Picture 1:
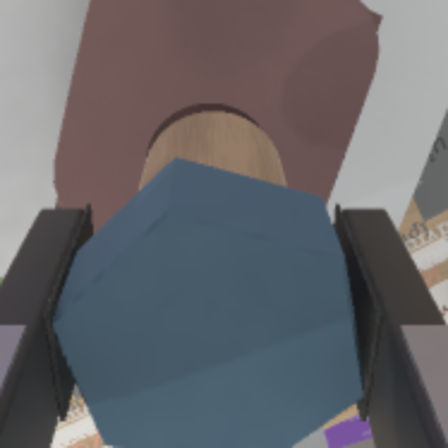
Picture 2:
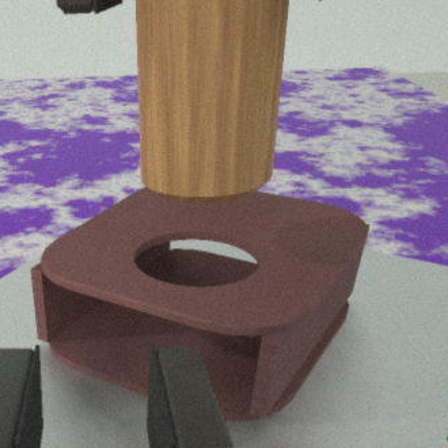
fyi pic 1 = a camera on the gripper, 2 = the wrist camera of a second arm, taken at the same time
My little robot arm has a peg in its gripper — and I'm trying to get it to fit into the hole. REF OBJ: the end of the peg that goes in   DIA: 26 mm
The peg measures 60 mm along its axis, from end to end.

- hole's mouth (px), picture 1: [209, 164]
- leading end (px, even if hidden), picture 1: [213, 174]
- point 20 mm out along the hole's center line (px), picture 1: [213, 201]
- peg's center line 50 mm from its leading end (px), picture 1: [213, 315]
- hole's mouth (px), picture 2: [196, 257]
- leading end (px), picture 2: [205, 184]
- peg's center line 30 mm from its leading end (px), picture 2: [210, 10]
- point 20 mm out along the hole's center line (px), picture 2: [203, 161]
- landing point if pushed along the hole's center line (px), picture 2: [199, 251]
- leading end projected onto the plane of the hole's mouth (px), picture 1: [209, 150]

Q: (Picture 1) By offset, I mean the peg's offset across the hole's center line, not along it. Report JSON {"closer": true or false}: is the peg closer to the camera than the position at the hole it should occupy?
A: {"closer": true}

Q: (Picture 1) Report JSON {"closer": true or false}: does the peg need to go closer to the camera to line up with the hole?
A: {"closer": false}

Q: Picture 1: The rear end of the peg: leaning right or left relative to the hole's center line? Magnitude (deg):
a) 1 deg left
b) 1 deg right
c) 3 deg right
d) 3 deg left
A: d

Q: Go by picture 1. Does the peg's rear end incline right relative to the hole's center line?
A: no

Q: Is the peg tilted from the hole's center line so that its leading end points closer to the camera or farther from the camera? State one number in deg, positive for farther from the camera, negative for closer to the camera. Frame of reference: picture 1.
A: 1

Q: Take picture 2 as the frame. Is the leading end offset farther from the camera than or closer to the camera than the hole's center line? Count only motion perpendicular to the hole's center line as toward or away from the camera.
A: farther

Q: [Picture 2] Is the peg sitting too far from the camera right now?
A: Yes
